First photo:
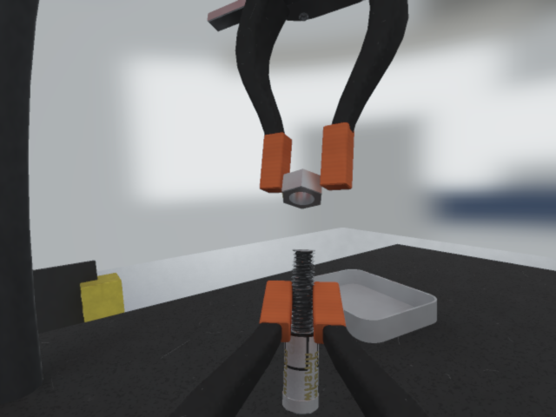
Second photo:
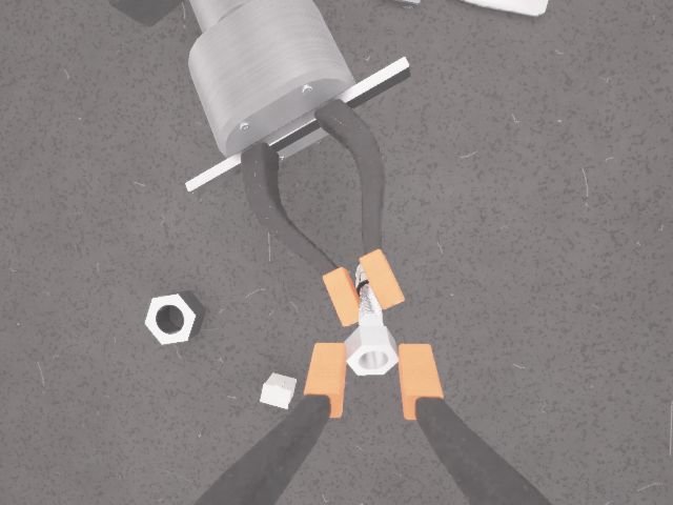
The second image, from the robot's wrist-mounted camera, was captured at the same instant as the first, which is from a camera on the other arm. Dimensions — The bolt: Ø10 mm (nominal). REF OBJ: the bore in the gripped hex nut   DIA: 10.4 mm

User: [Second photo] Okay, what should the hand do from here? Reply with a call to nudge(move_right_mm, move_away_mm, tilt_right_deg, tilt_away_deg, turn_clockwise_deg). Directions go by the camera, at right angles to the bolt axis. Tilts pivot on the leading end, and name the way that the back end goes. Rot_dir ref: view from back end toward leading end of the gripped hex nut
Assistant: nudge(0.7, 4.6, -6, -21, 0)
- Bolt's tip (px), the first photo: [303, 249]
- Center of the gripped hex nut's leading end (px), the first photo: [301, 198]
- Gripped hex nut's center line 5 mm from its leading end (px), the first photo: [302, 188]
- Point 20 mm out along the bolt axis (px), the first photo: [304, 201]
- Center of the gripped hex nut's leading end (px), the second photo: [369, 340]
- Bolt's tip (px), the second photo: [371, 324]
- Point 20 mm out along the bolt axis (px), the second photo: [372, 351]
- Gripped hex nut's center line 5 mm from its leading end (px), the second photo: [371, 352]
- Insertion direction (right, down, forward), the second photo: [0.06, -0.30, 0.95]
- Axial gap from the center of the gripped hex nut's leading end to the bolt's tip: 20.6 mm
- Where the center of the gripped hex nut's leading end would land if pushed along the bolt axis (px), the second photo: [368, 314]
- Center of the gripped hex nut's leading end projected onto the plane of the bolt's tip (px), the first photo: [300, 249]
